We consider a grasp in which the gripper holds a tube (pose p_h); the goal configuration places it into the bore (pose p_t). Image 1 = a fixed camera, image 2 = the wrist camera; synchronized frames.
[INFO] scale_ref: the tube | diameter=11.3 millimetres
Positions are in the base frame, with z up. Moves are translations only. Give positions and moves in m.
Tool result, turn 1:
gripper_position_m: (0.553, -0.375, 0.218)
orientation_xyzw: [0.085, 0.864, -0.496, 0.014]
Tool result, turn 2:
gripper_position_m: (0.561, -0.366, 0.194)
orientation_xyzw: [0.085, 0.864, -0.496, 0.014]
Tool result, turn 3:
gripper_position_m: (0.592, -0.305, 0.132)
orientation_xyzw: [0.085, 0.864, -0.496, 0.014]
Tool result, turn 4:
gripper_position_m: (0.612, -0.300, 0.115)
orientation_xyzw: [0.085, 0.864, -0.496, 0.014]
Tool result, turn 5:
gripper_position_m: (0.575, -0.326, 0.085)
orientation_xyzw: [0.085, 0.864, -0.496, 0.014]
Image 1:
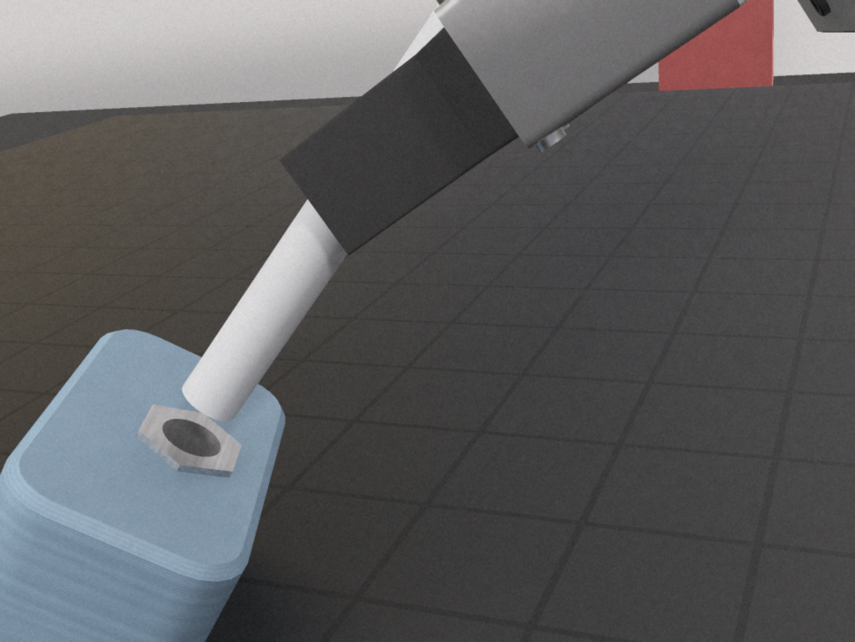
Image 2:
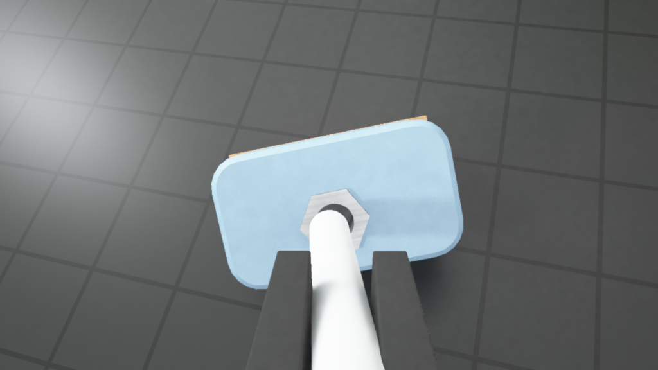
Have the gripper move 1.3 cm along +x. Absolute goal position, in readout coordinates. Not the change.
(0.588, -0.326, 0.085)
